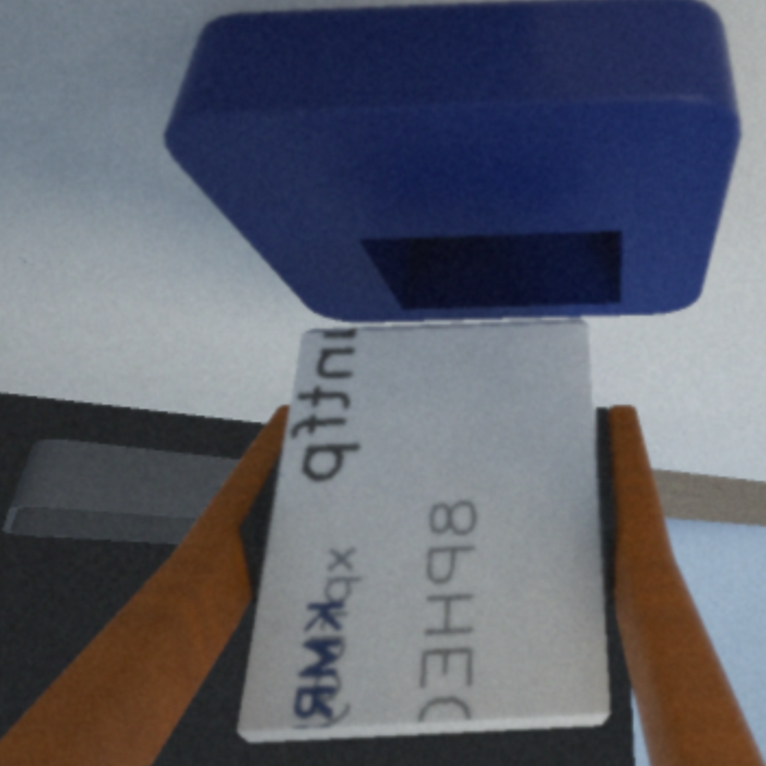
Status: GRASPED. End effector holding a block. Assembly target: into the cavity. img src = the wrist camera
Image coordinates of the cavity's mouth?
(501, 274)

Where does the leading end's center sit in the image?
(458, 353)

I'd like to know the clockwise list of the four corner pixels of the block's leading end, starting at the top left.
(312, 328), (580, 318), (578, 374), (356, 383)

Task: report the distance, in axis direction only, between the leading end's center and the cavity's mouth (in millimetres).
14

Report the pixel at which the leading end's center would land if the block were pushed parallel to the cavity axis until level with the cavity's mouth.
(464, 268)

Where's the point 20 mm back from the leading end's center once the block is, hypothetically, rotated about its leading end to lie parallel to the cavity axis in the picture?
(447, 494)

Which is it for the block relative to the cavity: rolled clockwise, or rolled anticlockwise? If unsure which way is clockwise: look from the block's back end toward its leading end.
Clockwise

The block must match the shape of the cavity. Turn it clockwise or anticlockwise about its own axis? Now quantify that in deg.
3° anticlockwise

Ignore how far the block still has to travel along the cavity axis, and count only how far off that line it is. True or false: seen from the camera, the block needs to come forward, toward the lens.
False

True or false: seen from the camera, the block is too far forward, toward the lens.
True
